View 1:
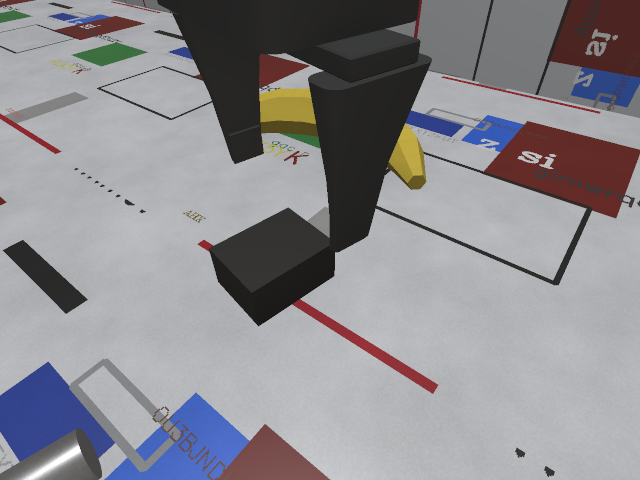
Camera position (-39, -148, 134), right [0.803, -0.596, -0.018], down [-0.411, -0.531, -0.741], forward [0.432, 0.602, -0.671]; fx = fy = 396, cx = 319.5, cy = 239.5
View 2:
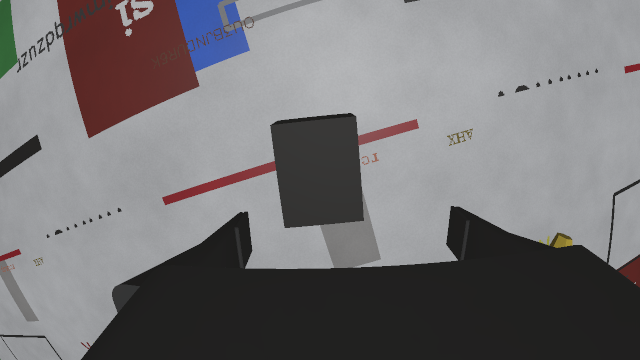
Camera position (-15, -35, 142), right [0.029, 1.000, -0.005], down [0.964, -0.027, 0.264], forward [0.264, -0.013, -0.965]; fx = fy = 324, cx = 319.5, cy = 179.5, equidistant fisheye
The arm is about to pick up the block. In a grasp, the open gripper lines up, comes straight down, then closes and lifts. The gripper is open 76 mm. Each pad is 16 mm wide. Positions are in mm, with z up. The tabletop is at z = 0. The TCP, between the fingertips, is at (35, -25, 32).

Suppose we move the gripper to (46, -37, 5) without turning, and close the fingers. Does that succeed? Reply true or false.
false

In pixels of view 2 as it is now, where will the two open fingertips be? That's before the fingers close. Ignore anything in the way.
(240, 230) and (402, 227)

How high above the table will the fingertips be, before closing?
5 mm

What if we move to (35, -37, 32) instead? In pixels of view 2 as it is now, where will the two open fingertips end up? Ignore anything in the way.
(219, 231) and (418, 227)

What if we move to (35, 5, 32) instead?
(331, 230) and (512, 220)

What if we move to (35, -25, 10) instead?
(260, 210) and (431, 206)

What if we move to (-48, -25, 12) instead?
(249, 17) and (435, 16)

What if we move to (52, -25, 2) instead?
(266, 238) and (423, 233)

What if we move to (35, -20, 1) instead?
(274, 203) and (433, 199)
